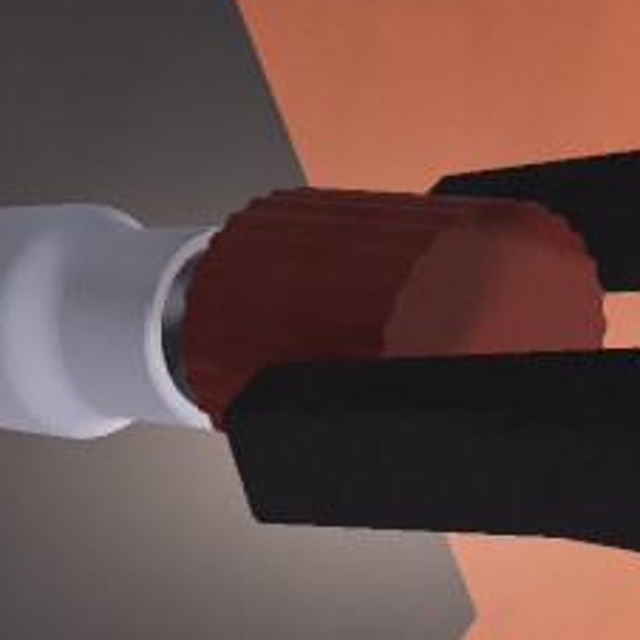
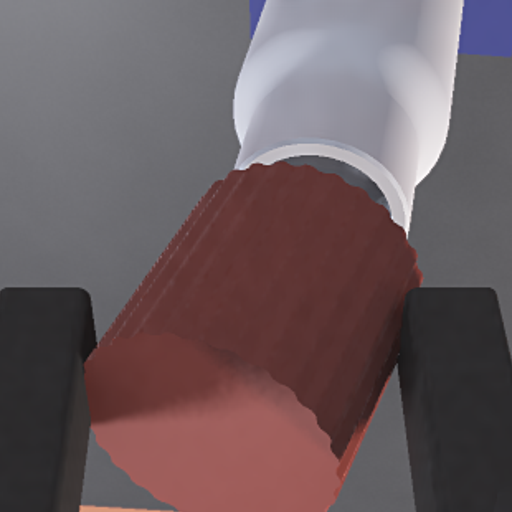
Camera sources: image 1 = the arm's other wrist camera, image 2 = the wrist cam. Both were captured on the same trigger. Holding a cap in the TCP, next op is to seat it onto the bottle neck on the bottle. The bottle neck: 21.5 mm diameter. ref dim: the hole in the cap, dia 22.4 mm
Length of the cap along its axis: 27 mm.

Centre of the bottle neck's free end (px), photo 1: (219, 328)
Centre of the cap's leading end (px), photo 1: (289, 322)
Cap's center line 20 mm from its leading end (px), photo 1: (437, 350)
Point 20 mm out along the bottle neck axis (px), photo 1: (377, 335)
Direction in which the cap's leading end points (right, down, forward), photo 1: [-0.48, -0.20, 0.86]
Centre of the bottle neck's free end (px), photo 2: (315, 219)
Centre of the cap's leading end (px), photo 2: (304, 266)
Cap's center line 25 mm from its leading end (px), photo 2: (212, 428)
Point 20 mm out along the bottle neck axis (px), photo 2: (287, 339)
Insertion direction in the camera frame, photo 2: [0.19, -0.73, 0.66]
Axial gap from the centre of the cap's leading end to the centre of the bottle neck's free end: 9.6 mm
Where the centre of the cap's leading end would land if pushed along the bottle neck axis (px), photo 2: (317, 212)
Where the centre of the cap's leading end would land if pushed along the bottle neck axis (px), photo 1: (217, 319)
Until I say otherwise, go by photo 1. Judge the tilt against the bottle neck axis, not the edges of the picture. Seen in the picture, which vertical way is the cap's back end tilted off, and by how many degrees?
Down, 6°
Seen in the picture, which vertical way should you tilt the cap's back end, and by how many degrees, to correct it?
Up, 6°
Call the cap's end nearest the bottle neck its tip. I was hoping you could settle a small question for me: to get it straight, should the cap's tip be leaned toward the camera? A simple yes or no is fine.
Yes
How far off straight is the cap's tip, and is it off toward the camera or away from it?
10°, away from the camera
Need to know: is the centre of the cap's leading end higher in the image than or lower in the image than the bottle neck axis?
Higher
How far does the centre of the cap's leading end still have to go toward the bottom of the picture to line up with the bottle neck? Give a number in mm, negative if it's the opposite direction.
0.9
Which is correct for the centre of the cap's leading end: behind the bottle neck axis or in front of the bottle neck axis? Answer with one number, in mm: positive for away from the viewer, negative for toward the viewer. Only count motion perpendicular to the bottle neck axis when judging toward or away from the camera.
-0.4
